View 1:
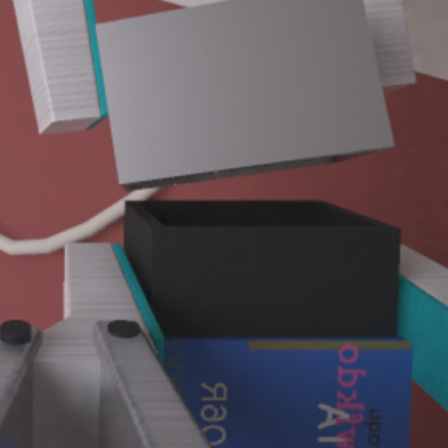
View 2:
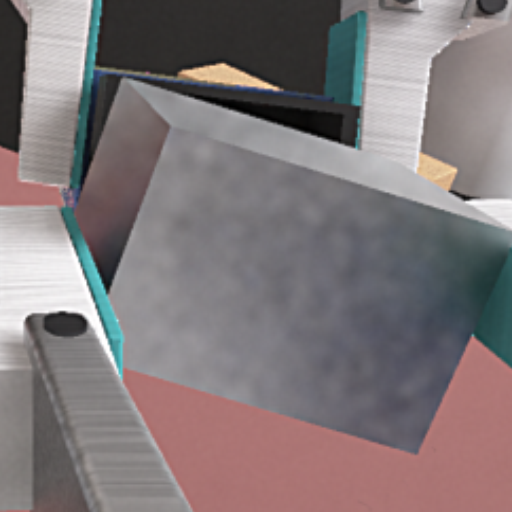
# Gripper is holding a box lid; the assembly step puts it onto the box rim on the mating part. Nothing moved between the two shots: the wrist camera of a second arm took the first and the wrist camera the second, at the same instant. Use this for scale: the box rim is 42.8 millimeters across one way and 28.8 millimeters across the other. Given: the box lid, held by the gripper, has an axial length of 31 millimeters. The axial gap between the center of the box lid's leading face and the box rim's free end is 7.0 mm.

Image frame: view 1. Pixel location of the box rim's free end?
[246, 212]
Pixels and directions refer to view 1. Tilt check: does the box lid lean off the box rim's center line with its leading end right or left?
Right
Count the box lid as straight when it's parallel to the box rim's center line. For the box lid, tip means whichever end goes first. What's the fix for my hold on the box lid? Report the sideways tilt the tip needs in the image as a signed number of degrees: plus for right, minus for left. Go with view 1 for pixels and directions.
-11°
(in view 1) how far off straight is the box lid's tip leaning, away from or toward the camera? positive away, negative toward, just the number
-9°
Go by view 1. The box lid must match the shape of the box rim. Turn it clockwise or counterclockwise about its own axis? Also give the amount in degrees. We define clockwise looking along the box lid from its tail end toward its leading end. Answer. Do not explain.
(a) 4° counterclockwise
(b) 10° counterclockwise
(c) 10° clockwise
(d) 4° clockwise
b
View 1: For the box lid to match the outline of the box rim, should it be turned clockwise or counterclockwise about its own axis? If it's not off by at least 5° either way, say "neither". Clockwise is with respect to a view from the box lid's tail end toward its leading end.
Counterclockwise
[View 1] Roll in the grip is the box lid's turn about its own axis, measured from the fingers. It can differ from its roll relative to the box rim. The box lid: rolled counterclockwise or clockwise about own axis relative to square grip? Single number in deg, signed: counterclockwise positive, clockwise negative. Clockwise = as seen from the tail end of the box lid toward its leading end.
-18
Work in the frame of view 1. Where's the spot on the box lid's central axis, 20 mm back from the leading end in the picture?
[221, 77]
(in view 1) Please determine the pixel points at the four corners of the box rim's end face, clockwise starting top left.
[124, 200], [321, 200], [401, 228], [152, 228]
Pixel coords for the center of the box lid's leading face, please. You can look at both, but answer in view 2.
[223, 211]
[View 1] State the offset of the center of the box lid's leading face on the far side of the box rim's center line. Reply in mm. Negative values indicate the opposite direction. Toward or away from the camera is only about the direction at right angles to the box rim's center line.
6
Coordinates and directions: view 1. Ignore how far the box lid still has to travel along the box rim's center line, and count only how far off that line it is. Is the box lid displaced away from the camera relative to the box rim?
Yes
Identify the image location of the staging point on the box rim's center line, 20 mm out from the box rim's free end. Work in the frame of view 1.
[249, 110]
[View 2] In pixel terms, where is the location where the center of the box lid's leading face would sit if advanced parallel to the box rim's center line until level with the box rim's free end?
[215, 206]
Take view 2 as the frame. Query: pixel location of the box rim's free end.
[221, 171]
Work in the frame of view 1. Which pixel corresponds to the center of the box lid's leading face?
[238, 173]
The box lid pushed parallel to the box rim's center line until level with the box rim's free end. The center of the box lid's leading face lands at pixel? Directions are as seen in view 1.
[238, 207]
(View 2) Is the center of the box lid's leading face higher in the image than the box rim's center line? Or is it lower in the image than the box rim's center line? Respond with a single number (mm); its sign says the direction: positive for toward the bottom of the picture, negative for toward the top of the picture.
6
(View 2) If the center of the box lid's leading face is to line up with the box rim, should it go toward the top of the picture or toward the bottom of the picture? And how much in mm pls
6 mm up
